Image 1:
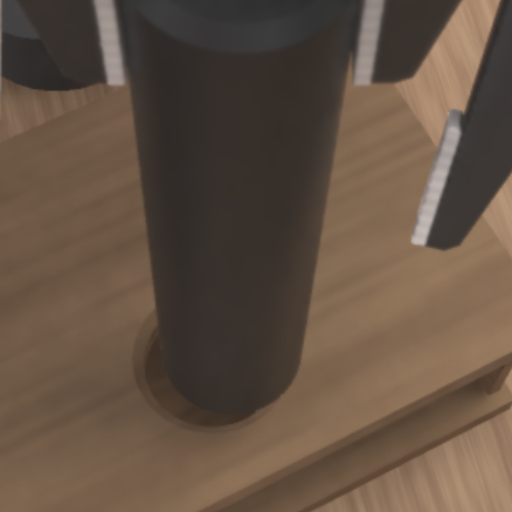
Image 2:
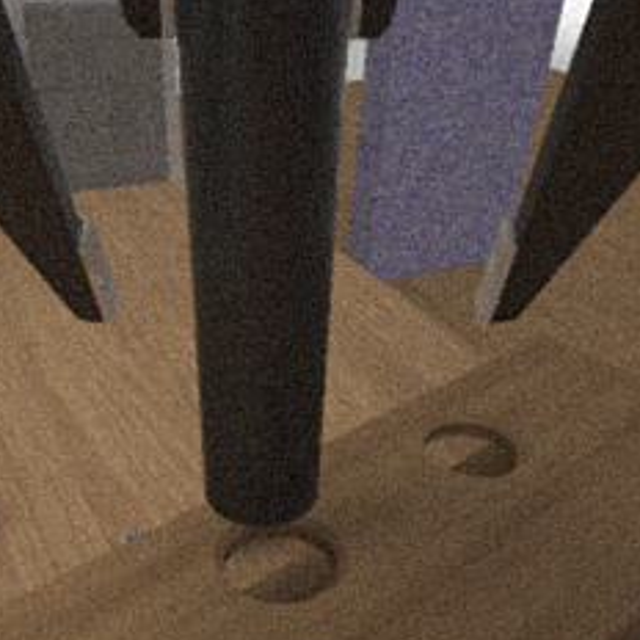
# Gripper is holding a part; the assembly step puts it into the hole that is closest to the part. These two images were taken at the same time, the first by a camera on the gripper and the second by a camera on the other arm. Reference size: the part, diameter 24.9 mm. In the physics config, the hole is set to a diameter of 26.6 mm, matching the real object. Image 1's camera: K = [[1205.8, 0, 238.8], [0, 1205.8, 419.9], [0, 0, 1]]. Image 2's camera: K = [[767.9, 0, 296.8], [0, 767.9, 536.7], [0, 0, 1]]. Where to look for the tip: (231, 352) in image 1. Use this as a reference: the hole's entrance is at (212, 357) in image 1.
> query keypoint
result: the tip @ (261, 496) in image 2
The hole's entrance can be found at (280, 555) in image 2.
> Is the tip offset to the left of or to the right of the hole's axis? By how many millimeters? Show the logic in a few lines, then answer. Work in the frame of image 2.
Tip at (261, 496), hole at (280, 555)
Gap along the axis ≈ 14.1 mm
Pushed straight in, it lands at (260, 542)
Its miss has a component of 20.8 px to the left
Scale that way ≈ 4.33 px/mm
Offset = 20.8 / 4.33 = 4.8 mm
Answer: Left, 4.8 mm
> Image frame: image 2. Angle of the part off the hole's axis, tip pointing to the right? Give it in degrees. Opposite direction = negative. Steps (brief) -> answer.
Tip at (261, 496)
50 mm back along its center line: (262, 276)
If it were straight, that would be at (266, 276)
The difference has a component of 4.1 px to the left
At about 5.67 px/mm, that's 4.1 / 5.67 = 0.7 mm
Its top leans asin(0.7 / 50) = 1° that way, so its tip points to the right
Answer: 1
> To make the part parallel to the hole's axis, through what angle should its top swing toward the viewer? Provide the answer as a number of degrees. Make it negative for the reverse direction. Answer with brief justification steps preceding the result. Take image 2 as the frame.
Tip at (261, 496)
50 mm back along its center line: (262, 276)
If it were straight, that would be at (266, 276)
The difference has a component of 0.6 px toward the viewer
At about 2.39 px/mm, that's 0.6 / 2.39 = 0.3 mm
Its top leans asin(0.3 / 50) = 0° that way
Answer: 0
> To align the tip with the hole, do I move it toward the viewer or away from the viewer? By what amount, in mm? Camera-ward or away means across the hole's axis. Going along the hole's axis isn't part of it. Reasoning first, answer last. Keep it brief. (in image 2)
Image 2: tip at (261, 496), hole at (280, 555)
Image 1: tip at (231, 352), hole at (212, 357)
Let g be the gap along the axis, d the offset away from image 2's camera, and s the offset to the right in image 2
s ≈ -4.8 mm
In image 2 it looks 12.8 mm out along the axis: 0.72 g + 0.69 d + 0.01 s = 12.8
In image 1 it looks 0.7 mm out along the axis: 0.39 g - 0.88 d + 0.28 s = 0.7
Solving: g = 14.1 mm, d = 3.9 mm
Answer: Toward, 3.9 mm
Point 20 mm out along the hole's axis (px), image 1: (210, 313)
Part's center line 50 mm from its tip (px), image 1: (234, 212)
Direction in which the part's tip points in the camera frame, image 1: [-0.02, 0.34, 0.94]
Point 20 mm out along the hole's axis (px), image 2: (284, 486)
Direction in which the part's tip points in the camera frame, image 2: [-0.03, 0.74, 0.68]
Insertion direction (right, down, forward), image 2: [-0.05, 0.74, 0.67]
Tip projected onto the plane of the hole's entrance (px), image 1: (231, 381)
